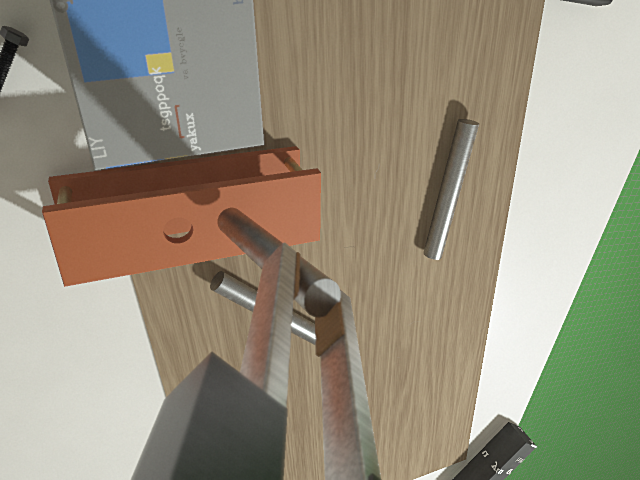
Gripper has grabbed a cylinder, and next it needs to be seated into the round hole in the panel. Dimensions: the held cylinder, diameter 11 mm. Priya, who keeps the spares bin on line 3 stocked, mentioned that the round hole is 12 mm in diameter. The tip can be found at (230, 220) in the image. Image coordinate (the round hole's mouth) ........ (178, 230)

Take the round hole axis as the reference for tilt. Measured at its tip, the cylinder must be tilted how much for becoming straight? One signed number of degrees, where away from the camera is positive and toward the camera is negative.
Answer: -10°
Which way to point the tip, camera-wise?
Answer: Toward the camera.
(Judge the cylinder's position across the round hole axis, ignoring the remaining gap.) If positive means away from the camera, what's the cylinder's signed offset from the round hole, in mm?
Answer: -1 mm
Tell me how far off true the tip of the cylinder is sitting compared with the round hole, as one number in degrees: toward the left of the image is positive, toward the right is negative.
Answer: 9°
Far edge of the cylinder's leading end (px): (235, 232)
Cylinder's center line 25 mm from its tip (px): (252, 238)
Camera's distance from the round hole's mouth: 21.5 cm
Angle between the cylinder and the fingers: 26 degrees
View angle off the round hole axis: 29 degrees
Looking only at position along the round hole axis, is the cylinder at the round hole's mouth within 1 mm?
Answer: No
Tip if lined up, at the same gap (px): (181, 241)
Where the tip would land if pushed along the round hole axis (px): (226, 211)
